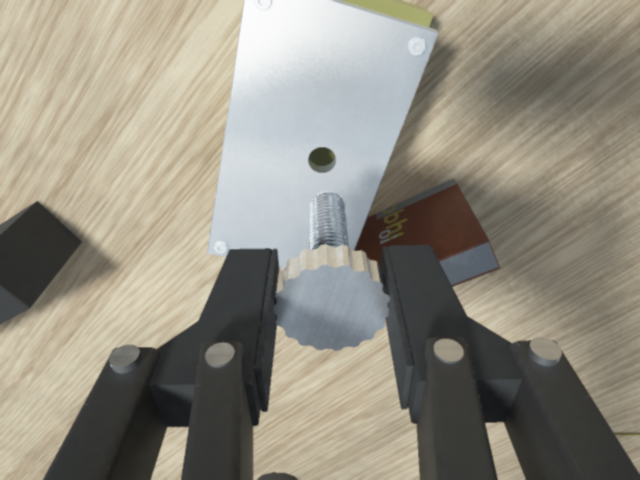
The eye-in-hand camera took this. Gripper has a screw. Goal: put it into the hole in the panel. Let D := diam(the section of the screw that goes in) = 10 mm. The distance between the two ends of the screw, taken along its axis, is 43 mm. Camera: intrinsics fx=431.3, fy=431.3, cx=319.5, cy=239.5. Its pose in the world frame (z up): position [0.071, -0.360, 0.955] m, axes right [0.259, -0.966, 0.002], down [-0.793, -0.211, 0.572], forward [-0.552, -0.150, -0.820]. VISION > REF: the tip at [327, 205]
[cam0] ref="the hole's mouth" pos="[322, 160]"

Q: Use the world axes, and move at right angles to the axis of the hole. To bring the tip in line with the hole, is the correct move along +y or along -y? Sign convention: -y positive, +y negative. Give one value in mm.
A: +0.2

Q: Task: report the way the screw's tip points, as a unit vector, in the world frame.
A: [-0.01, 0.00, -1.00]

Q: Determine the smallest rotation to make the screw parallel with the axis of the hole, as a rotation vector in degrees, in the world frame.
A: [0, 0, 0]

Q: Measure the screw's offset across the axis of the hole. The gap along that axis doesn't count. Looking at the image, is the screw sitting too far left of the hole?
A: No

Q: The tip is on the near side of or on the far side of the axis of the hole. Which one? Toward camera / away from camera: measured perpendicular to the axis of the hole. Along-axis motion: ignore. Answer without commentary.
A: near side

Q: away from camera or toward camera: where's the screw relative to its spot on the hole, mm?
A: toward camera, 5.5 mm

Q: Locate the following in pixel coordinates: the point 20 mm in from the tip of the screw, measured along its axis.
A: [329, 246]

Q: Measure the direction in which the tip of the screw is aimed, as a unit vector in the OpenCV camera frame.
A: [-0.01, -0.57, 0.82]

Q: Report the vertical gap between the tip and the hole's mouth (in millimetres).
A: 42.9

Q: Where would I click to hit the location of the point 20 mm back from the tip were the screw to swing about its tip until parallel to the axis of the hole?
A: [328, 246]

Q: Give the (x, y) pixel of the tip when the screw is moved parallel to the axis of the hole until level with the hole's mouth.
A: [325, 146]
